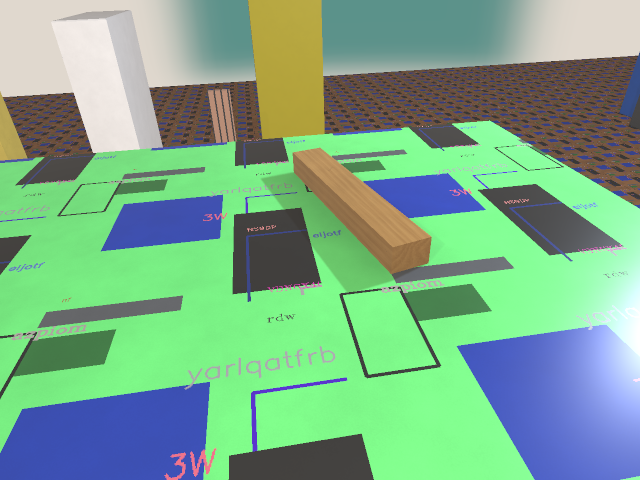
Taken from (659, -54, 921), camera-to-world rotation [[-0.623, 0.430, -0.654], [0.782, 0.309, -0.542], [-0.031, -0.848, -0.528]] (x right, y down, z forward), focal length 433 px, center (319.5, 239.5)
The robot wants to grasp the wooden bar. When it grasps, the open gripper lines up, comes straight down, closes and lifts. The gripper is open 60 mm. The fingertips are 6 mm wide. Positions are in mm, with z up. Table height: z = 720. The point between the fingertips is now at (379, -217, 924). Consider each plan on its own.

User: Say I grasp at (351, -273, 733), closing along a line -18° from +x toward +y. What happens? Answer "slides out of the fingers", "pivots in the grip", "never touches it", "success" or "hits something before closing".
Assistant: success

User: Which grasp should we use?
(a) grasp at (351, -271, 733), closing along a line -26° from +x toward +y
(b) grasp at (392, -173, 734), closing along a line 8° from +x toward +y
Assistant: (a)

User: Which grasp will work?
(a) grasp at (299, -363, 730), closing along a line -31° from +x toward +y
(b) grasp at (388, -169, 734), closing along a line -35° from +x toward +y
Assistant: (a)

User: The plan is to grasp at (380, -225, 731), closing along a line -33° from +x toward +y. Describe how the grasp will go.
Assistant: It's held firmly, and lifts cleanly.
